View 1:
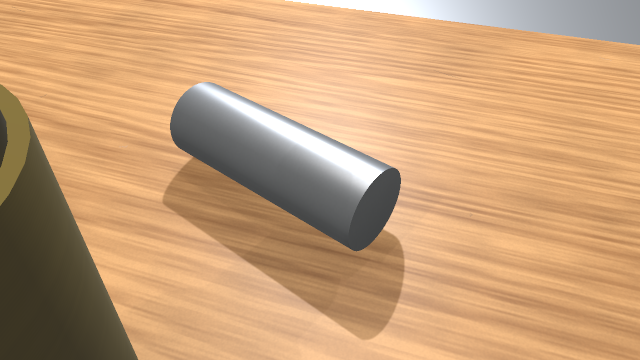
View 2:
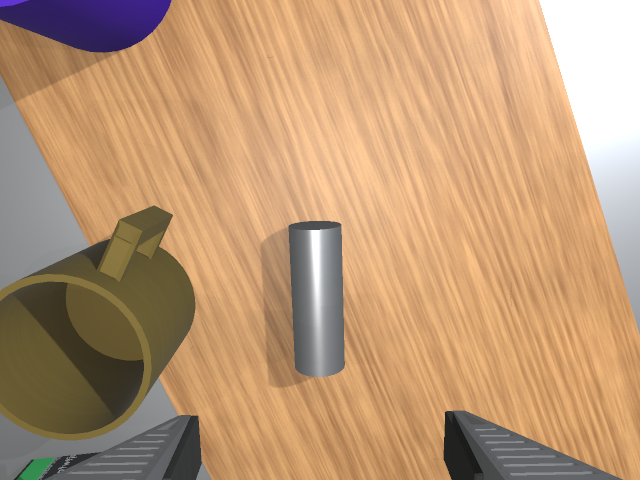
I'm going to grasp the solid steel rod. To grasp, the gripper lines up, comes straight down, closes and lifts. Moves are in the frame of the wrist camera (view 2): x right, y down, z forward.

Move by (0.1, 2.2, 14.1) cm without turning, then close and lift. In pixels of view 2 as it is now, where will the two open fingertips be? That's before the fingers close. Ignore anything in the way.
(257, 382) and (388, 380)

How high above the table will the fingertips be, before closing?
1.8 cm

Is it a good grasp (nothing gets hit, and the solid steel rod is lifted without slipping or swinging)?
No.

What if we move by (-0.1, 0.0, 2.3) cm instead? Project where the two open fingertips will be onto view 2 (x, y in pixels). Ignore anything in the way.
(211, 414) and (425, 411)

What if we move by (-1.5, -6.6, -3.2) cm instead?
(116, 240) and (420, 235)
